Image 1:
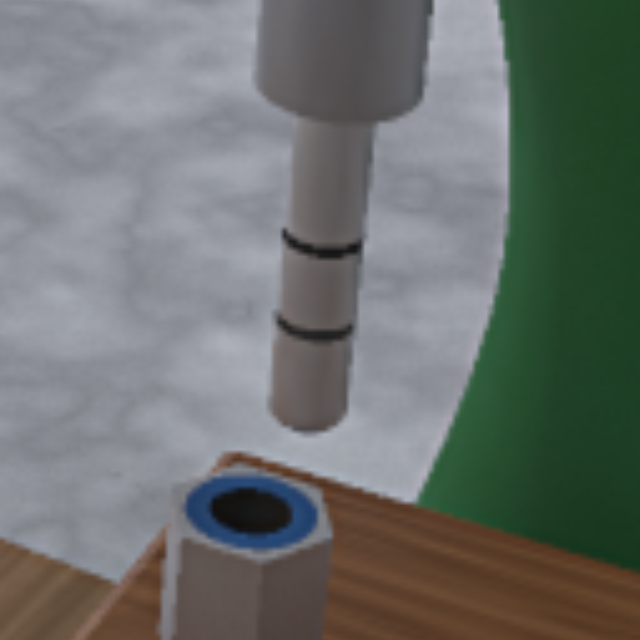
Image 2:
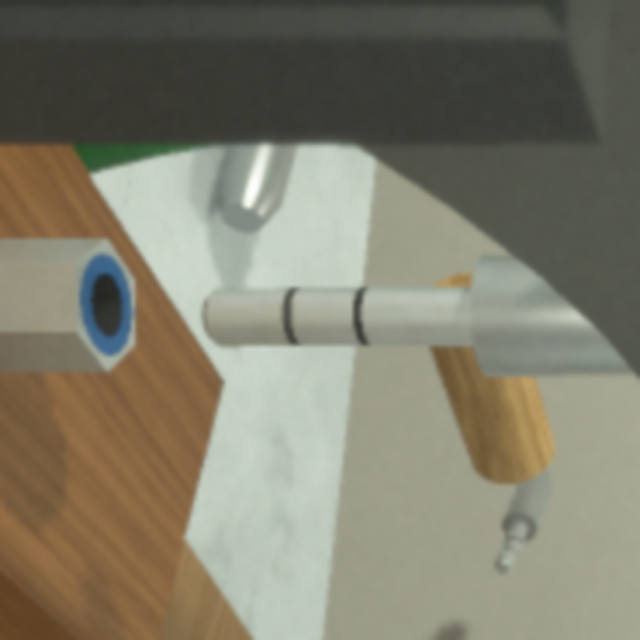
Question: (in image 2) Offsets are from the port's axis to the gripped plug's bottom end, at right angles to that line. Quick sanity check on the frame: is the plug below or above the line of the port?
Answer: Below
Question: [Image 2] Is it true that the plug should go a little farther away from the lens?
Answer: No
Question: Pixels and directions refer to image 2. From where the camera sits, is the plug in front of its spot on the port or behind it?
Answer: behind
